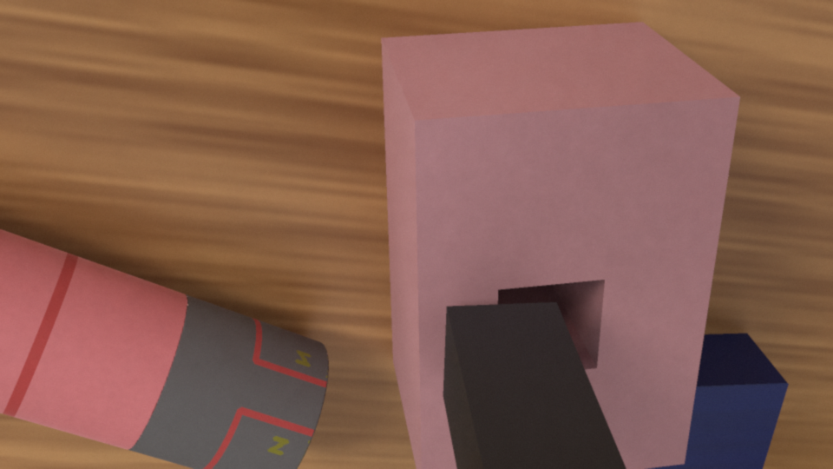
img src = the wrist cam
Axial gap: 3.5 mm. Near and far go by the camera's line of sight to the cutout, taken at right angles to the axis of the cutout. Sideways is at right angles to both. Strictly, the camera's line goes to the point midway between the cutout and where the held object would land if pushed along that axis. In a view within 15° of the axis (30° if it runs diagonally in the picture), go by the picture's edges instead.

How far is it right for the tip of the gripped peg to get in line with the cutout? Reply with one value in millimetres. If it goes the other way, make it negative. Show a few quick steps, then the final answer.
Tip at (498, 350), cutout at (549, 330)
Gap along the axis ≈ 3.5 mm
Pushed straight in, it lands at (491, 332)
Its miss has a component of 53.6 px left
Scale that way ≈ 8.84 px/mm
Offset = 53.6 / 8.84 = 6.1 mm
Final answer: 6.1
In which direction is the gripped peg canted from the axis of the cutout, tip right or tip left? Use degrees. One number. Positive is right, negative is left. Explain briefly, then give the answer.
Tip at (498, 350)
10 mm back along its center line: (515, 407)
If it were straight, that would be at (520, 407)
The difference has a component of 5.0 px left
At about 9.97 px/mm, that's 5.0 / 9.97 = 0.5 mm
Its back end leans asin(0.5 / 10) = 3° that way, so its tip points right
Final answer: 3
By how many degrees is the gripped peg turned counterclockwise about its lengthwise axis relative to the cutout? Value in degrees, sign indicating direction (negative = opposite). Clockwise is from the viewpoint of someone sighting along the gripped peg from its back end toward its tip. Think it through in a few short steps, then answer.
Across its tip, its midline runs from (444, 352) to (551, 348)
Matched to the cutout, that would run from (444, 353) to (551, 346)
So it's rolled about 2° clockwise
Final answer: -2
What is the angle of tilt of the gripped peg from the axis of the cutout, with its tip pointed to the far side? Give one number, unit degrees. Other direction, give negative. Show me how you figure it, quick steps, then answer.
If it were straight, the gripped peg would be seen about 38° from end-on
It's seen about 37° from end-on
Its back end leans 38 - 37 = 1° to the near side, so its tip points to the far side
Final answer: 1
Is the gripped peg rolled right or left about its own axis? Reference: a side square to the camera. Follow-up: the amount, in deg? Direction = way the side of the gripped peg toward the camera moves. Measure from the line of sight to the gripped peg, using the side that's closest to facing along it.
right, 17 degrees
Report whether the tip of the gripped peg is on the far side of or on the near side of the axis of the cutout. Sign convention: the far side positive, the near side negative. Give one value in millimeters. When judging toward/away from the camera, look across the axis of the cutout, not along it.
-2.9
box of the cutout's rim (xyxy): [495, 279, 604, 379]
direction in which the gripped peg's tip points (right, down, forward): [-0.09, -0.47, 0.88]
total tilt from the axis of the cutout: 3 degrees
